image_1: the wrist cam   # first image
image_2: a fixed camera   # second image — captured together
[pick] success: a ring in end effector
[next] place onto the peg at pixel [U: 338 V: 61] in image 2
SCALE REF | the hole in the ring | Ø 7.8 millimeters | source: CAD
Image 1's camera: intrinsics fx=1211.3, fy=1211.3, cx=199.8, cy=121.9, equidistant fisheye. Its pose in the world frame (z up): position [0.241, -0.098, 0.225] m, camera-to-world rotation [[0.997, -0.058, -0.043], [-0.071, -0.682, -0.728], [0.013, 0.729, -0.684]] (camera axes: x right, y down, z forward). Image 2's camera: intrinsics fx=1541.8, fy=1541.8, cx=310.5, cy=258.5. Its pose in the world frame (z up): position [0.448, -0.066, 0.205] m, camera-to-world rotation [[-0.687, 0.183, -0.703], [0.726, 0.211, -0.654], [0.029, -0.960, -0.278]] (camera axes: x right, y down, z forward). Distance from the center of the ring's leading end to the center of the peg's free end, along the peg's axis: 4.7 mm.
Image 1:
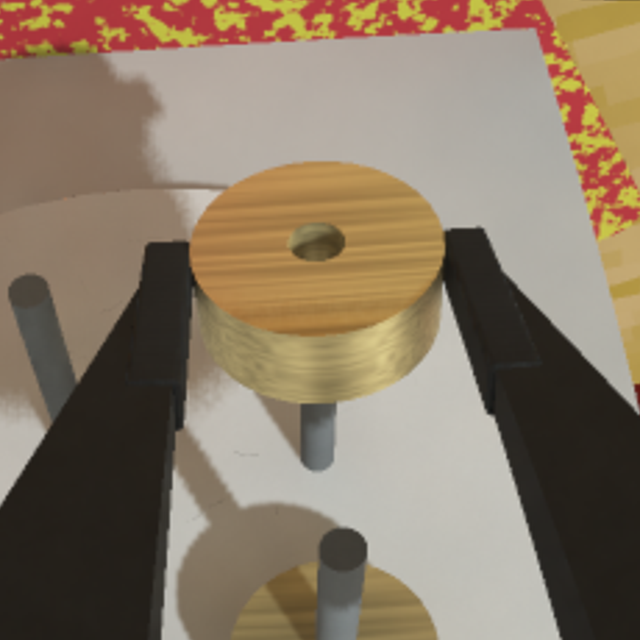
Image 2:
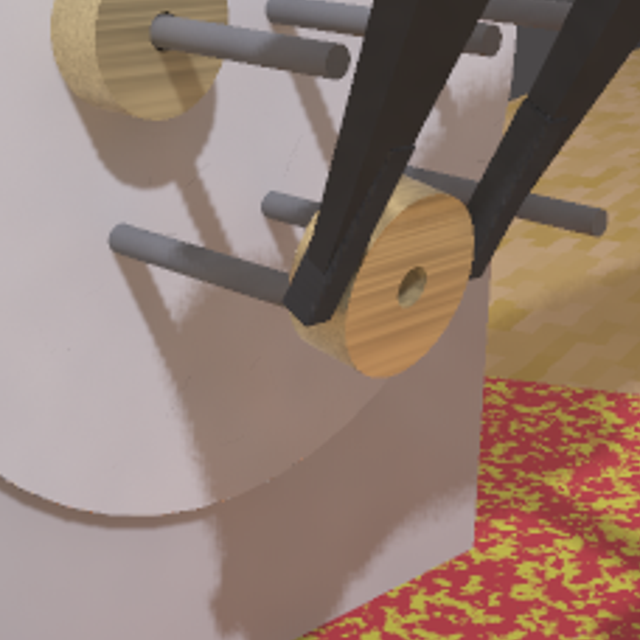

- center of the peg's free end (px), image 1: (343, 549)
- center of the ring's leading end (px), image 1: (319, 311)
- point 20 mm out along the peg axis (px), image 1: (348, 483)
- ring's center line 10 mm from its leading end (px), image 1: (317, 261)
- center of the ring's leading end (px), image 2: (353, 258)
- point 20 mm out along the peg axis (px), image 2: (427, 77)
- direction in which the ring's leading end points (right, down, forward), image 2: [-0.73, -0.36, 0.58]
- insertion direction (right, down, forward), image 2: [-0.73, -0.21, 0.65]
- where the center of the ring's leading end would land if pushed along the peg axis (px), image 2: (334, 253)
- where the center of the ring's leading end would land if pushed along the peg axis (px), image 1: (319, 329)

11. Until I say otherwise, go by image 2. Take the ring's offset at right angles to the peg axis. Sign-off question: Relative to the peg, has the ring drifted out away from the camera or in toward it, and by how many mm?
Out away from the camera, 10.6 mm

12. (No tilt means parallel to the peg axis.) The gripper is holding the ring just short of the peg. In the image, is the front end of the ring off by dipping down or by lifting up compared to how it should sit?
up

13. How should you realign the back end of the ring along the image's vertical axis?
Tilt it up

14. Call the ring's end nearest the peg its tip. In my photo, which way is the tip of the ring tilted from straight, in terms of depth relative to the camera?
Toward the camera
